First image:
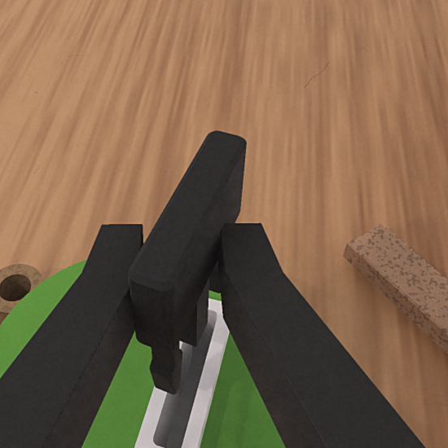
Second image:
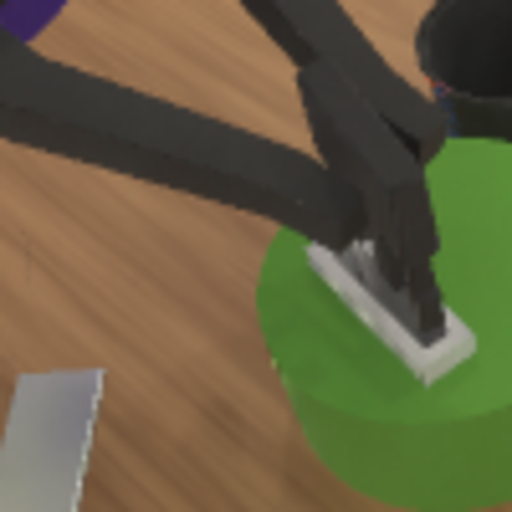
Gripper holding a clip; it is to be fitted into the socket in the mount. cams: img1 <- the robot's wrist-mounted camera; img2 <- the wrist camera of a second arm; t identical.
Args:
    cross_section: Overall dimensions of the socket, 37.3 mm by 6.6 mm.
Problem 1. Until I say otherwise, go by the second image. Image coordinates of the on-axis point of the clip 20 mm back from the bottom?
(380, 213)

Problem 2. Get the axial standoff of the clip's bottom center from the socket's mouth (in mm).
9.0

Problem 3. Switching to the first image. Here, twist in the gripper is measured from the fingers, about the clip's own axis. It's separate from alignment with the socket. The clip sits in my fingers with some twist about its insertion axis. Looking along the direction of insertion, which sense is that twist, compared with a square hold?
Clockwise

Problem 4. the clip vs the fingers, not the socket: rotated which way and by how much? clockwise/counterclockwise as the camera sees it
clockwise, 23°

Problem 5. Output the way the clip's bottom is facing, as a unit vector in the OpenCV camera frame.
[0.06, 0.67, 0.74]

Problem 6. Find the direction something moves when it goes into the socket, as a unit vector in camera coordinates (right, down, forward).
[0.06, 0.67, 0.74]

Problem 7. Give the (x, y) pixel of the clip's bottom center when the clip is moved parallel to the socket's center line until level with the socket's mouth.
(191, 350)

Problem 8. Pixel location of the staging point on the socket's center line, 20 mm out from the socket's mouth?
(187, 329)

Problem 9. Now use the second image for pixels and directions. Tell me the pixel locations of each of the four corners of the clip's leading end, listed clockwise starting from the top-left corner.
(351, 235), (372, 224), (447, 322), (424, 335)

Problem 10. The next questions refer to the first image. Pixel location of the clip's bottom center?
(191, 331)

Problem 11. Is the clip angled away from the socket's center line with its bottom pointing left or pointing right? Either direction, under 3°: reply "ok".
ok

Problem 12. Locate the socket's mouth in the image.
(187, 372)

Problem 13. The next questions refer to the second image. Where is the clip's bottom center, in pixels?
(397, 277)

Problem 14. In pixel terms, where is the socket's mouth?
(386, 289)

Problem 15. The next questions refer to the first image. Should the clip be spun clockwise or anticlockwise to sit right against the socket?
anticlockwise

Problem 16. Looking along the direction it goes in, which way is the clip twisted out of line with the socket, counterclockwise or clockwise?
It's twisted 7° clockwise out of line.

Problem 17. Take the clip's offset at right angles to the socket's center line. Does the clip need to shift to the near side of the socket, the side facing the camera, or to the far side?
near

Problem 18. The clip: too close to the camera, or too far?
Too far

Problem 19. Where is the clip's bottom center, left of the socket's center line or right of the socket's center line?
right

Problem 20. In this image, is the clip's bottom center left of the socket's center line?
no

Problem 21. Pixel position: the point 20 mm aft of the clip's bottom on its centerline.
(192, 282)

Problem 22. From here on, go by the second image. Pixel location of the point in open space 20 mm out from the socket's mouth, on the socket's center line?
(369, 228)

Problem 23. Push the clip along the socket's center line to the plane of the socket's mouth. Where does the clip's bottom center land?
(404, 304)

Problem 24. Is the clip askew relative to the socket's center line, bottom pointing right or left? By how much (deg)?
0°

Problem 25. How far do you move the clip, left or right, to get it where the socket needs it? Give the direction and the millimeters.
2.9 mm left

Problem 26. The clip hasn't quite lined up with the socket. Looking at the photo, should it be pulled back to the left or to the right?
It should be pulled back to the left.
